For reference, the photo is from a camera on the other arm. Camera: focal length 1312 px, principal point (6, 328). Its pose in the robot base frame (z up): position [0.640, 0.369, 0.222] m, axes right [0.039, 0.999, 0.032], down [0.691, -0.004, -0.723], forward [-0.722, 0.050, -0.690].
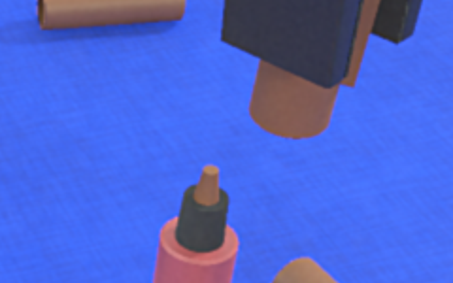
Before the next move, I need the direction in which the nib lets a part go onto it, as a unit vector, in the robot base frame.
[0.00, 0.00, -1.00]

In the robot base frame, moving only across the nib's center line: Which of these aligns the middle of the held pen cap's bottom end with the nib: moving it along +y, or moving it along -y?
-y

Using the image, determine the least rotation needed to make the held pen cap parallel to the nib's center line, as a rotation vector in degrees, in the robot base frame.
[1, -2, 0]

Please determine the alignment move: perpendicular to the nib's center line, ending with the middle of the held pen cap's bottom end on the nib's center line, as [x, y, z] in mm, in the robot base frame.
[-4.5, -10.7, 0.0]

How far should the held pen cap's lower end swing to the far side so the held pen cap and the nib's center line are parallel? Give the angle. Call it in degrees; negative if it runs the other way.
-2

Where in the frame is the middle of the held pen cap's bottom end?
(288, 115)

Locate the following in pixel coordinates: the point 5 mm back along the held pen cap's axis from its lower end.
(294, 91)

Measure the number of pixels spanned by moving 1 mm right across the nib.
5.5

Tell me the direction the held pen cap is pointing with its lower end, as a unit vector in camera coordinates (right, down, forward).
[-0.05, 0.70, 0.72]

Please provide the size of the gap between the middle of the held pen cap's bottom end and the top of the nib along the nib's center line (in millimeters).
15 mm

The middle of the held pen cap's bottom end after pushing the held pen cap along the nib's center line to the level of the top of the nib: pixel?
(273, 184)

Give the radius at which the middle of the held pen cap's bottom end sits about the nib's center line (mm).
12 mm
